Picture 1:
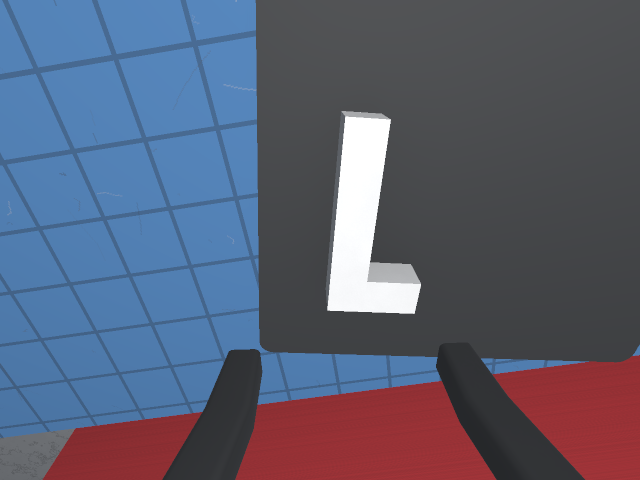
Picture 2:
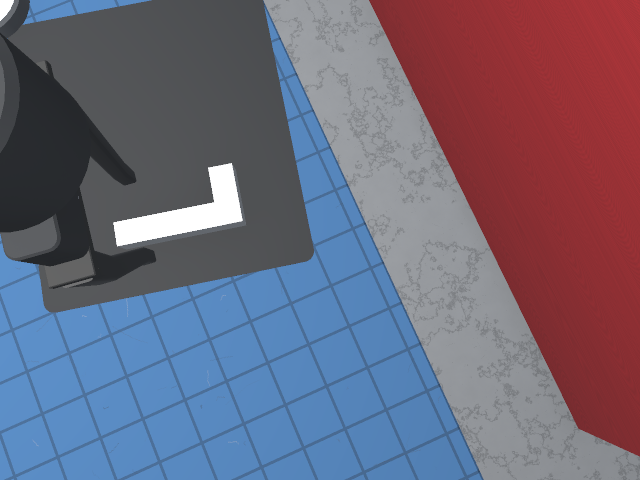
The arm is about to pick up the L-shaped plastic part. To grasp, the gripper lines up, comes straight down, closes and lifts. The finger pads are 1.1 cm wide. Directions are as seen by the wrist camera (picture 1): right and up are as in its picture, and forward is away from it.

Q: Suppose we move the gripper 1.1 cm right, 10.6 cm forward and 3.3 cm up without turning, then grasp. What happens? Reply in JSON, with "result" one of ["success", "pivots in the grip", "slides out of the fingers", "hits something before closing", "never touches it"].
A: {"result": "success"}

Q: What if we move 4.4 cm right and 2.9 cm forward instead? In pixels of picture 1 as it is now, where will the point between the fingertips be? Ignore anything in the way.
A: [461, 333]
